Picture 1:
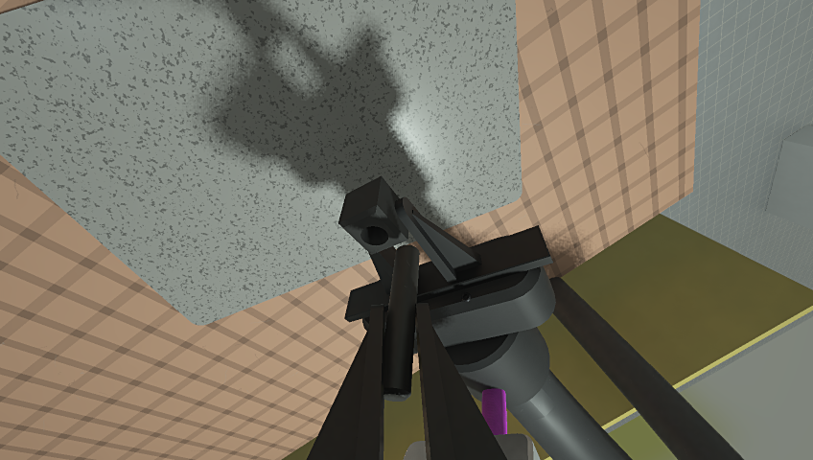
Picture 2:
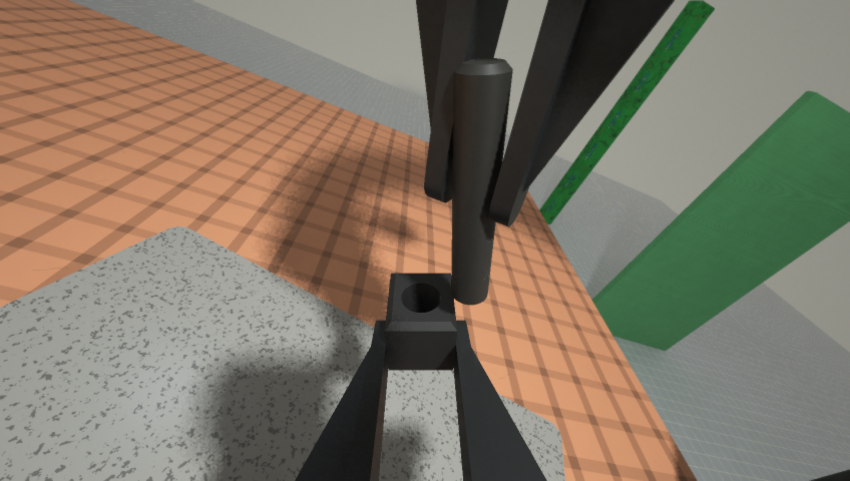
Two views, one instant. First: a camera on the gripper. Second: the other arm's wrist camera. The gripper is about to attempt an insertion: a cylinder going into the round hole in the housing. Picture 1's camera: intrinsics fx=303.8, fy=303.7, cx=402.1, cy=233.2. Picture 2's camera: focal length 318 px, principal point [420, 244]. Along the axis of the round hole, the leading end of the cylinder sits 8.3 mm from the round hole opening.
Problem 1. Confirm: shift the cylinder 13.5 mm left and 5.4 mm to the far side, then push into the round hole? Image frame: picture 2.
Not yet. Tilt the cylinder's back end 3° right, pivoting on its tip. Then make that move, and push it straight in.
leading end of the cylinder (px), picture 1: [408, 250]
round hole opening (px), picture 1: [374, 236]
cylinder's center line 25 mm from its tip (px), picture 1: [402, 305]
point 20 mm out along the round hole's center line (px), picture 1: [369, 274]
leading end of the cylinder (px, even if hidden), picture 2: [469, 294]
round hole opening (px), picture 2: [421, 297]
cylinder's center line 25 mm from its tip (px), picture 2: [474, 214]
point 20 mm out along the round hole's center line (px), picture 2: [421, 244]
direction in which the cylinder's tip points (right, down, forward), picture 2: [0.05, 0.80, 0.60]
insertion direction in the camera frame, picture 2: [0.00, 0.79, 0.61]
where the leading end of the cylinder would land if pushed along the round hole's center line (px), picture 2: [466, 315]
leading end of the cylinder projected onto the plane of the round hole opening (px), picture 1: [408, 235]
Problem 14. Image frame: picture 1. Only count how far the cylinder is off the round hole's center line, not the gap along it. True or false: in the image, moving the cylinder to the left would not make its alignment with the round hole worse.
True
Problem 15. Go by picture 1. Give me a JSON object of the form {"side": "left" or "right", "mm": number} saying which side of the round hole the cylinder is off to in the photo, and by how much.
{"side": "right", "mm": 14.3}
